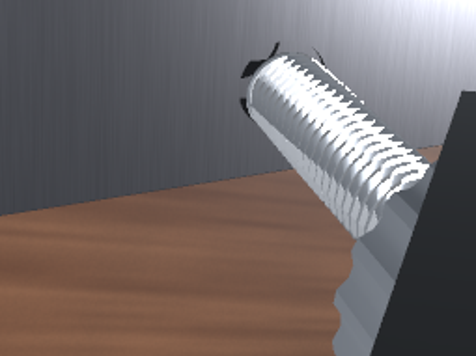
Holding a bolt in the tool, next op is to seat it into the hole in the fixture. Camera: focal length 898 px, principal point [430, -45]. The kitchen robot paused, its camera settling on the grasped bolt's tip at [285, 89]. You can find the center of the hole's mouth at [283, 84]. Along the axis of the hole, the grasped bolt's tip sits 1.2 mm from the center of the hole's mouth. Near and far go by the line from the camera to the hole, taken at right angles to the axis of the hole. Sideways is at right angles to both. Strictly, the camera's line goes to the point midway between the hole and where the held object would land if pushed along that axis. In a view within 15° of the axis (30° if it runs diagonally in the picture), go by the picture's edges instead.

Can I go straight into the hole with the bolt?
Yes. It's lined up and straight, so push it straight in.

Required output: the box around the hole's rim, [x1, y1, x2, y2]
[238, 40, 326, 127]

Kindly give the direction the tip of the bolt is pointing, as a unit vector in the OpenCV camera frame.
[-0.49, -0.24, 0.84]

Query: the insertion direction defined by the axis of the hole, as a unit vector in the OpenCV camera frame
[-0.49, -0.25, 0.83]

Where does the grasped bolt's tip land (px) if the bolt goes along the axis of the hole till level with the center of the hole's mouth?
[282, 87]

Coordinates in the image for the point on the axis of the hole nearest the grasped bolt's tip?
[285, 86]

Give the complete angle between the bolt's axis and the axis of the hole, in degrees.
0
